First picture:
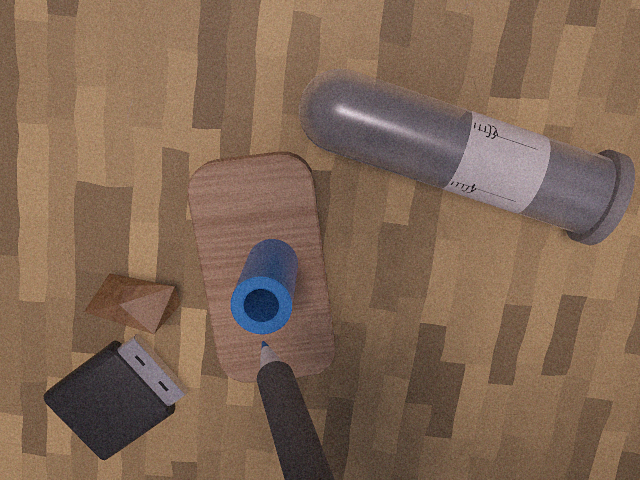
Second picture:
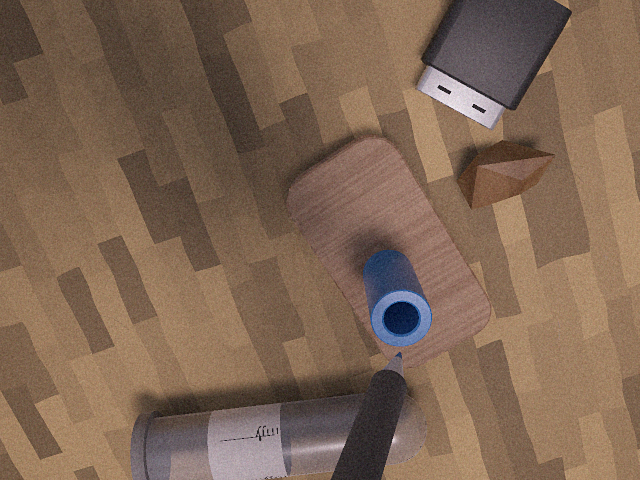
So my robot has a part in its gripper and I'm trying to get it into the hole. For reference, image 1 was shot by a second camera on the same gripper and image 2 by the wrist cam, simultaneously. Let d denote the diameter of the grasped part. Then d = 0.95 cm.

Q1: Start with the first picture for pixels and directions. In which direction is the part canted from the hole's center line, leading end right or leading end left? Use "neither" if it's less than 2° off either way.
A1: left
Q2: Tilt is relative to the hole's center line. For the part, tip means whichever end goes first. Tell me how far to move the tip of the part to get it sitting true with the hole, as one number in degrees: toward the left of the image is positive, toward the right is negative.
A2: -15°
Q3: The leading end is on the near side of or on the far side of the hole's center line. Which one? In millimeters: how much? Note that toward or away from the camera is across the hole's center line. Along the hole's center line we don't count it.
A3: 0 mm
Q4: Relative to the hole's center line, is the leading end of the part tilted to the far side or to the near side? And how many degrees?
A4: 1° to the near side
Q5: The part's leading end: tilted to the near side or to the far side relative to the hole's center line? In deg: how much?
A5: 1° to the near side
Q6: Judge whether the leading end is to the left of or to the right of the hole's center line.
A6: right
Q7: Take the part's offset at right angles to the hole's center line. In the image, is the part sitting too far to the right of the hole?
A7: Yes
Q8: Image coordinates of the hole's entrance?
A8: [261, 306]
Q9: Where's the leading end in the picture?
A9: [263, 342]
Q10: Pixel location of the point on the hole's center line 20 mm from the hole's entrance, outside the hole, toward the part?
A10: [254, 332]
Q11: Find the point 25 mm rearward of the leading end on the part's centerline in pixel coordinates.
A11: [280, 392]
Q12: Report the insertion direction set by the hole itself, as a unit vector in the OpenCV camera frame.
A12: [0.00, -0.28, 0.96]
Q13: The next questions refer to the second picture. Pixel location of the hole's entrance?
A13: [401, 318]
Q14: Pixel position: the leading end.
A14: [399, 353]
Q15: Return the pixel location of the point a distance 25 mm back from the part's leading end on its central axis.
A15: [383, 399]
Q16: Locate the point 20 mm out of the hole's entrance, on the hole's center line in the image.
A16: [409, 345]
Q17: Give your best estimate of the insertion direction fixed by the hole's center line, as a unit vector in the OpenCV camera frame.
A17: [0.00, -0.28, 0.96]
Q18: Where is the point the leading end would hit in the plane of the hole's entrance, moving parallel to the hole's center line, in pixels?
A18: [391, 319]
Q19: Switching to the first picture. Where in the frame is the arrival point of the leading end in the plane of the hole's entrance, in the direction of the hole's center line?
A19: [270, 309]
